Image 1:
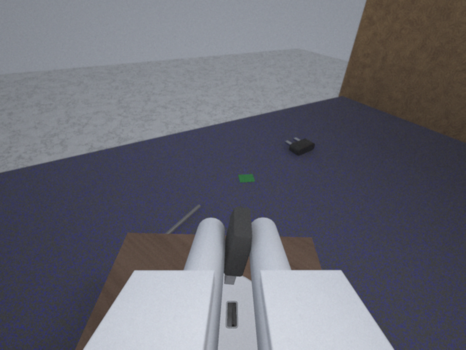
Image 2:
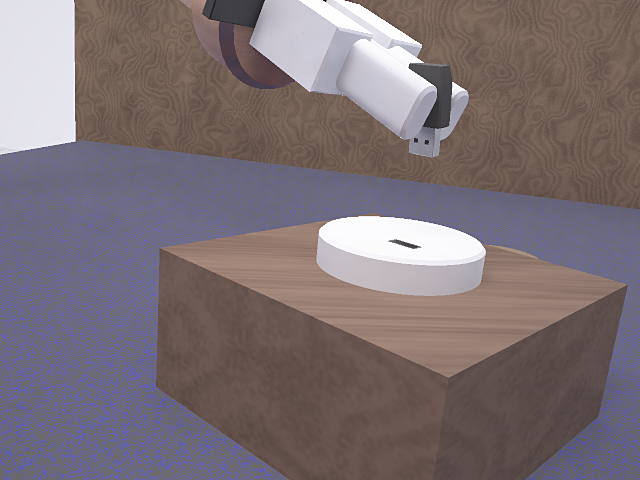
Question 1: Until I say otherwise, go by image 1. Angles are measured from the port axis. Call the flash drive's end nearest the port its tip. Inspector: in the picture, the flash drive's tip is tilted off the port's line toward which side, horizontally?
Left

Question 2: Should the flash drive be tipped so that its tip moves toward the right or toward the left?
Its tip should move toward the right.

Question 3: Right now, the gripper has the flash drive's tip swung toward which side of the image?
Left

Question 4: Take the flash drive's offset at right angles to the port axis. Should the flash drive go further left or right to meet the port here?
right

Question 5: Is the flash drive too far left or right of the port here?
left

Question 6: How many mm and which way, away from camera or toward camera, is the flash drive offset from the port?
2.0 mm away from the camera.
